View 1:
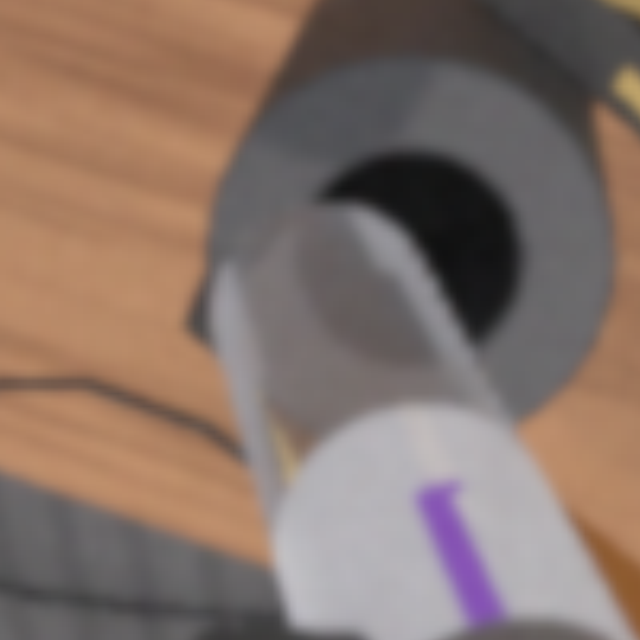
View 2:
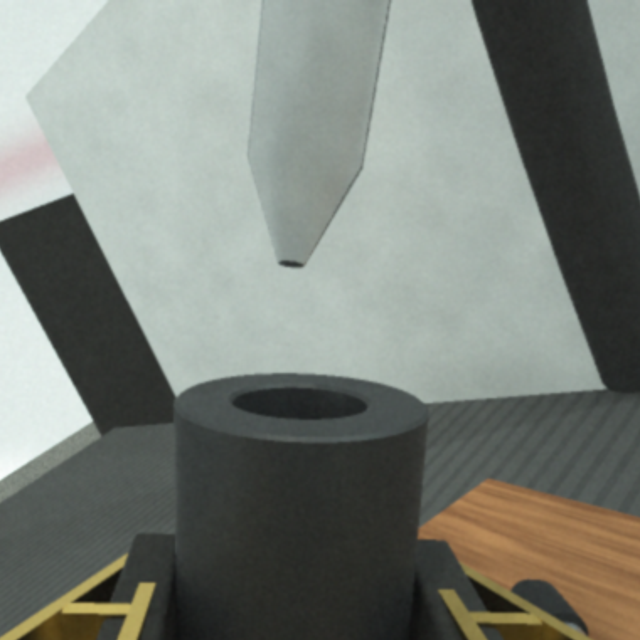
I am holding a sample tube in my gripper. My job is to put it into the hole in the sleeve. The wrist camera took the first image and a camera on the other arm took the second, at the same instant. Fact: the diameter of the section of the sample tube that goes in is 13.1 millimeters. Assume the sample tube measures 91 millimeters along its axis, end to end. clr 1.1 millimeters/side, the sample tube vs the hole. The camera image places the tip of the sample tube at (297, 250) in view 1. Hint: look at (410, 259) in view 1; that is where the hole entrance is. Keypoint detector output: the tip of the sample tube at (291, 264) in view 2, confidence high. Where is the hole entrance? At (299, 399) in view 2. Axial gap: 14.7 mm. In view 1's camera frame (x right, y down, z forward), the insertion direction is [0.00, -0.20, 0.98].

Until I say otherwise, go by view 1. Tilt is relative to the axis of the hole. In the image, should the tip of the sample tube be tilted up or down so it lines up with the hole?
down
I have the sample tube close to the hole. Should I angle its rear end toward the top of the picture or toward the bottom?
Top
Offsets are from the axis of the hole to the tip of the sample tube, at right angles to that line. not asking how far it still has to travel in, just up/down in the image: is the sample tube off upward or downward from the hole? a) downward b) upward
b
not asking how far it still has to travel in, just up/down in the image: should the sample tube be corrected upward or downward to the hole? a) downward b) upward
a
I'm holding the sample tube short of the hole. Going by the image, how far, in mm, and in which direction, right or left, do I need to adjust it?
6.5 mm, right
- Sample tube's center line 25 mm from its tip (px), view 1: (354, 388)
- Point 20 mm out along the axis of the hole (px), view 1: (397, 339)
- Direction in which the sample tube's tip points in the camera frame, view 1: [-0.20, -0.25, 0.95]
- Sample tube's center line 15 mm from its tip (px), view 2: (308, 129)
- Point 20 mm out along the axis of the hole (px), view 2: (306, 217)
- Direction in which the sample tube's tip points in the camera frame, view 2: [-0.10, 0.89, 0.44]
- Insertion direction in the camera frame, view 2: [-0.01, 0.97, 0.26]
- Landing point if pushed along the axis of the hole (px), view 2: (287, 383)
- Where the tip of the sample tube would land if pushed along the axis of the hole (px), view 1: (315, 198)
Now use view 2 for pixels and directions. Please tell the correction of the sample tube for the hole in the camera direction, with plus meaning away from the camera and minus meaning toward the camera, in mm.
-7.7 mm
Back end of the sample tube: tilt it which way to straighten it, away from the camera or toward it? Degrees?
Away from the camera, 11°
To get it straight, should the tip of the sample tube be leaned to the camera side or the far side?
Lean it 11° to the camera side.
